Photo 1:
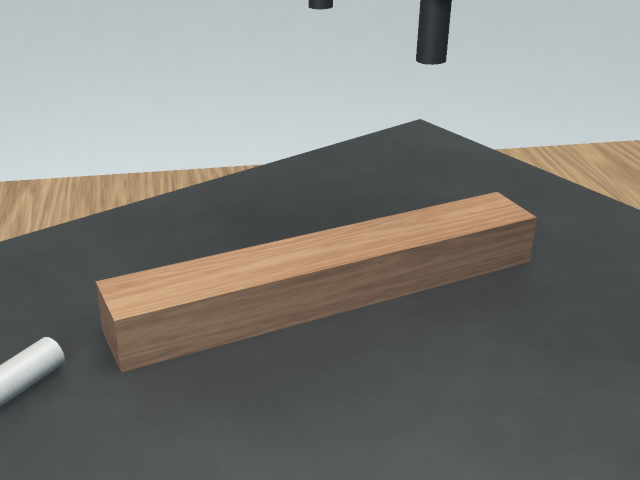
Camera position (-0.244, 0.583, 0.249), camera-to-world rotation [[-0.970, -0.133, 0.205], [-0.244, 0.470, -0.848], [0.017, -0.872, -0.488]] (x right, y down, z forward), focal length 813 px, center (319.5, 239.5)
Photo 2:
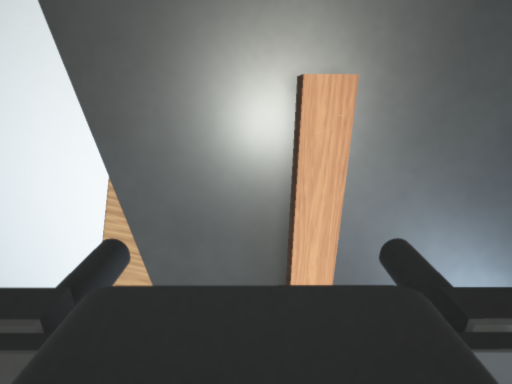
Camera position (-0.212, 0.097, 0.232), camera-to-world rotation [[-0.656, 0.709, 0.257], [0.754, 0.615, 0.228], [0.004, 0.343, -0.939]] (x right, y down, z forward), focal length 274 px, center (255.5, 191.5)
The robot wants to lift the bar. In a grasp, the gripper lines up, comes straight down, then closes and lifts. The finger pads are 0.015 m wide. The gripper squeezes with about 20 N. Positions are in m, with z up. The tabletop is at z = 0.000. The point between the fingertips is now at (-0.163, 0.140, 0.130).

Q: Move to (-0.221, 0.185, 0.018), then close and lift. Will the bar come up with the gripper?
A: Yes

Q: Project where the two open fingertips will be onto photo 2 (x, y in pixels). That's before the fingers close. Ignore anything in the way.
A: (277, 160) and (412, 160)
